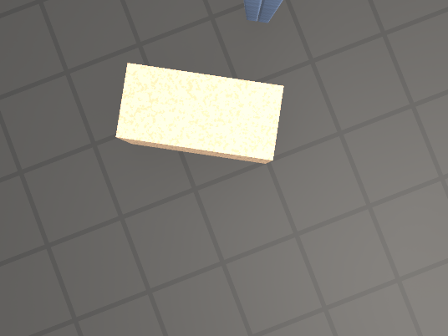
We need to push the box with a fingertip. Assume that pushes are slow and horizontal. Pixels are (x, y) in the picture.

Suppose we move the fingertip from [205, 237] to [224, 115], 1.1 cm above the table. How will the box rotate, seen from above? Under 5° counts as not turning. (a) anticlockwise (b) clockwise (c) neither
a

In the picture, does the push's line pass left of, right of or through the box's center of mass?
Right of it

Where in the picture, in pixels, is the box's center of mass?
[201, 117]

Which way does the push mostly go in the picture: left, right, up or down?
up
